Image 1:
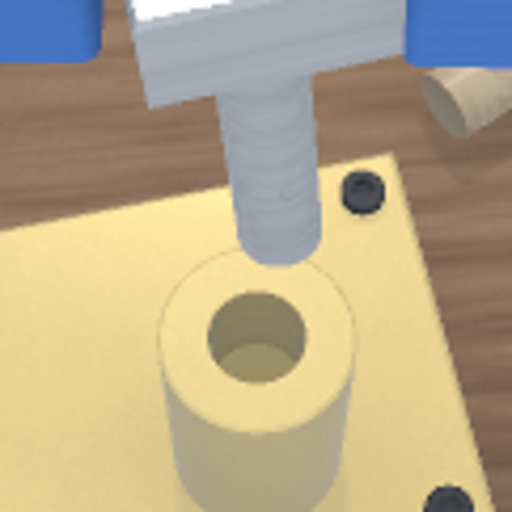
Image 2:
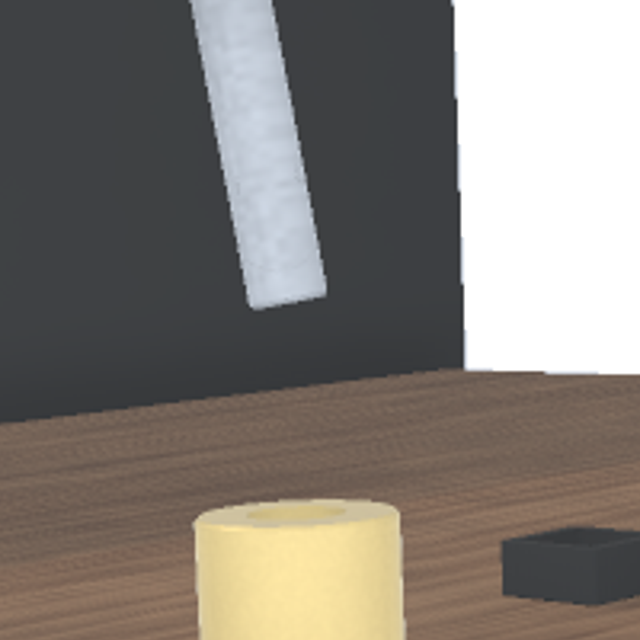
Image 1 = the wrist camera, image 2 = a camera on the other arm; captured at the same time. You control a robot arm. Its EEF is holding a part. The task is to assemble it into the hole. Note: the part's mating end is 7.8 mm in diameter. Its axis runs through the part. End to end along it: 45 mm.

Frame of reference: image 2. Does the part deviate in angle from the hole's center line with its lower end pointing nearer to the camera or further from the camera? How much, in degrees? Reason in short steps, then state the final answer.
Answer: If it were straight, the part would be seen about 87° from end-on
It's seen about 92° from end-on
Its back end leans 92 - 87 = 5° further from the camera, so its lower end points nearer to the camera
So: nearer, 5 degrees

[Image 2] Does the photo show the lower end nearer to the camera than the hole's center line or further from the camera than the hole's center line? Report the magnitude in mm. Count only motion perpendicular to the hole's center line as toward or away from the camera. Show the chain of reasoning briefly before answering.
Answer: Image 2: lower end at (288, 302), hole at (296, 513)
Image 1: lower end at (280, 233), hole at (257, 337)
Let g be the gap along the axis, d the offset away from image 2's camera, and s the offset to the right in image 2
s ≈ 0.2 mm
In image 2 it looks 20.8 mm out along the axis: 0.99 g + 0.13 d = 20.8
In image 1 it looks 9.5 mm out along the axis: 0.35 g + 0.75 d - 0.57 s = 9.5
Solving: g = 20.6 mm, d = 3.2 mm
So: further, 3.2 mm

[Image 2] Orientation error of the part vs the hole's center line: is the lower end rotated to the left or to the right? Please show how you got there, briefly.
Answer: Lower end at (288, 302)
20 mm back along its center line: (250, 102)
If it were straight, that would be at (279, 97)
The difference has a component of 29.6 px to the left
At about 10.22 px/mm, that's 29.6 / 10.22 = 2.9 mm
Its back end leans asin(2.9 / 20) = 8° that way, so its lower end points to the right
So: right
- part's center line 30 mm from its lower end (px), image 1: (256, 27)
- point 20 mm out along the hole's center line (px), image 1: (256, 260)
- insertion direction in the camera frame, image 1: [0.02, 0.39, 0.92]
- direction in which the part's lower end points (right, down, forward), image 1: [0.09, 0.52, 0.85]
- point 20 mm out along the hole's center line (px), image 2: (287, 310)
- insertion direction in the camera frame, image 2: [0.05, 0.99, 0.14]
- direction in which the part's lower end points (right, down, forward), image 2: [0.19, 0.98, 0.05]
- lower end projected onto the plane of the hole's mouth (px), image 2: (298, 508)
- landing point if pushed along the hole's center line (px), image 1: (278, 314)

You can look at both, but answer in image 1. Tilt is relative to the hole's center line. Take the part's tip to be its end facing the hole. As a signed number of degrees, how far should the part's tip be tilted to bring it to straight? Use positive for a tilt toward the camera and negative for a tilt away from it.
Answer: -8°

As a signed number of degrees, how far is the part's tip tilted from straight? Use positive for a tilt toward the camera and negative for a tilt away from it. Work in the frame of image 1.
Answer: +8°
